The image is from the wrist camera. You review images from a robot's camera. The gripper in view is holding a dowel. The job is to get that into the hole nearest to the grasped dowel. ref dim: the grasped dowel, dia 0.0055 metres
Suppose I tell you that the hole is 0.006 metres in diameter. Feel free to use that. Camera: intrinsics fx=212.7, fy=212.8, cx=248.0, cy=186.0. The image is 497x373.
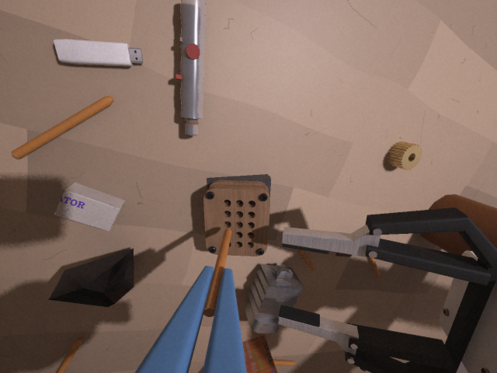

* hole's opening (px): (227, 224)
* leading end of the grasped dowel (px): (228, 229)
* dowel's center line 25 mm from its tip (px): (223, 250)
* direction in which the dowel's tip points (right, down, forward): [0.04, -0.35, 0.94]
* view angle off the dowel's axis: 32.5 deg
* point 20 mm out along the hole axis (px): (224, 239)
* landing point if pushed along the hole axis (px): (229, 223)
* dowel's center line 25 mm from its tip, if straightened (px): (224, 251)
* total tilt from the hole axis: 1.0 deg
